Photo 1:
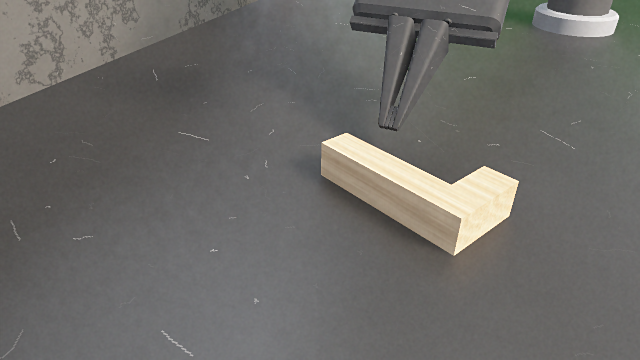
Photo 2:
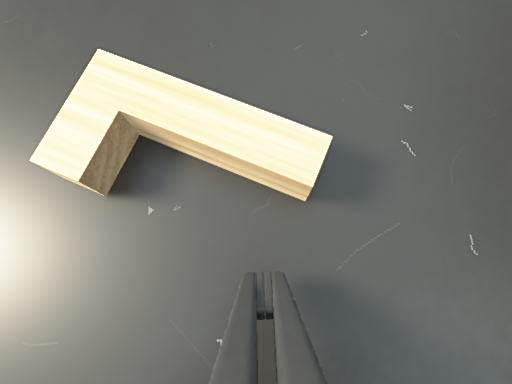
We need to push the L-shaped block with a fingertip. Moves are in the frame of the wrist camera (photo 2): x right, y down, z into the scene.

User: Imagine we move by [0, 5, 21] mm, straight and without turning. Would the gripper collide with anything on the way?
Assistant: Yes.
